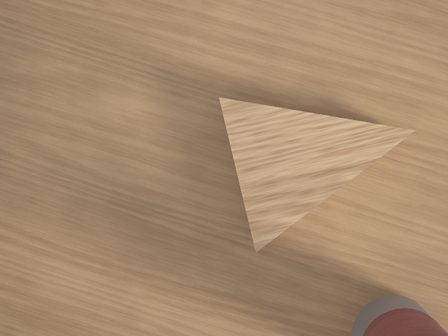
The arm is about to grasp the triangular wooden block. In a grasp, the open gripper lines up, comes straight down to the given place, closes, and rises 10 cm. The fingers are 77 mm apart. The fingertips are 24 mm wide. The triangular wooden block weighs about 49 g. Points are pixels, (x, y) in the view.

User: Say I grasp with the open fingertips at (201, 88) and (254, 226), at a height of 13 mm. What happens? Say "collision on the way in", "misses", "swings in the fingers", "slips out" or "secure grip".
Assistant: collision on the way in
